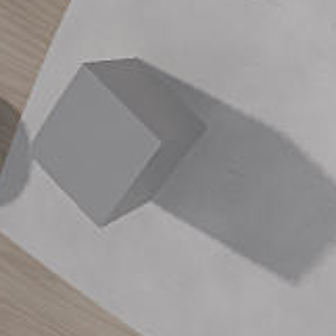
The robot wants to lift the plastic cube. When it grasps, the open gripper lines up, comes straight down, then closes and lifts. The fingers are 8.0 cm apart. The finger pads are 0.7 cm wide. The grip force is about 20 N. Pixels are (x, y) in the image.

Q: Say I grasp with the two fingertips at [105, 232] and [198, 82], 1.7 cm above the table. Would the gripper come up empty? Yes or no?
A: No
